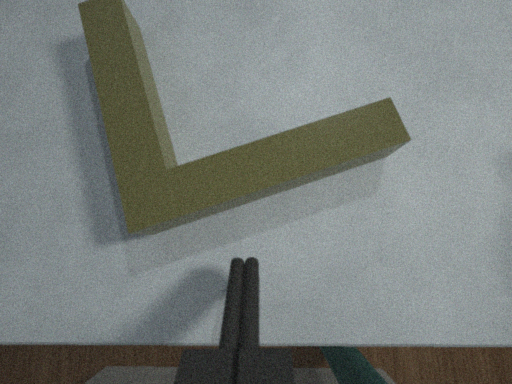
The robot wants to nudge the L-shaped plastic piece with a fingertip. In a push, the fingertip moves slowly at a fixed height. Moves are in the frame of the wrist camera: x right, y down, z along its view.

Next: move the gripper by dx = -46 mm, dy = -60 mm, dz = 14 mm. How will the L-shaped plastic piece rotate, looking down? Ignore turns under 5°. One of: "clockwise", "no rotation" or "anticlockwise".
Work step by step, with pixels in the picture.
The push goes from (245, 268) to (166, 157).
In the picture, it goes mostly up.
The center of mass is at (202, 134).
The push's line passes left of the center of mass.
Pushing up, left of the center of mass, turns it clockwise.
Answer: clockwise

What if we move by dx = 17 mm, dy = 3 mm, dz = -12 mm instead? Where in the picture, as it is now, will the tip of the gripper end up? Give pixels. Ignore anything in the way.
(278, 280)
